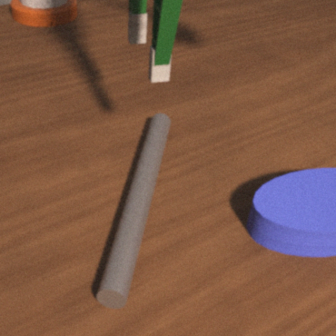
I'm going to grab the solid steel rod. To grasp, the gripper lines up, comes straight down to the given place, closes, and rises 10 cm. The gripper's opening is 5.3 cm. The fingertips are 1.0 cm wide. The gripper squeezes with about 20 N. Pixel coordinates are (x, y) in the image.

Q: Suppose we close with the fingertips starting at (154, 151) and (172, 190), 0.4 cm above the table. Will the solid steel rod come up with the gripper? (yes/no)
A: no
